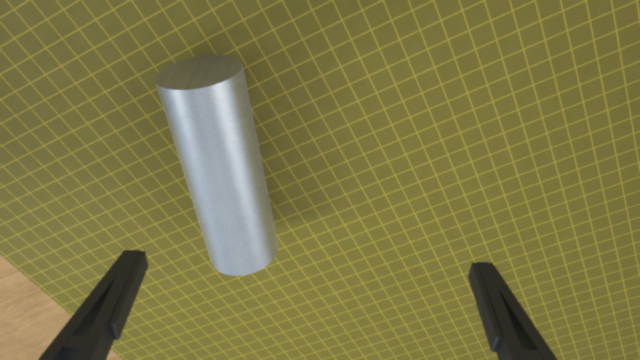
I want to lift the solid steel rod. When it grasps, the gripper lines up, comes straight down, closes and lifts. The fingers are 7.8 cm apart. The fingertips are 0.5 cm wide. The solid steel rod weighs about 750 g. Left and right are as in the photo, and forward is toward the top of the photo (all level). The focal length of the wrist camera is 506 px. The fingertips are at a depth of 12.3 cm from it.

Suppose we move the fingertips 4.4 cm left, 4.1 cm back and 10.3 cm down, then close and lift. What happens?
It's held firmly, and lifts cleanly.

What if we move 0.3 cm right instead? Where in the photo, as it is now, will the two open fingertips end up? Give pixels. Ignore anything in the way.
[158, 258] and [480, 269]

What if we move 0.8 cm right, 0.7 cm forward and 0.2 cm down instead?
[177, 229] and [506, 241]

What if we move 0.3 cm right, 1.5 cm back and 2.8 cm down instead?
[193, 229] and [449, 238]
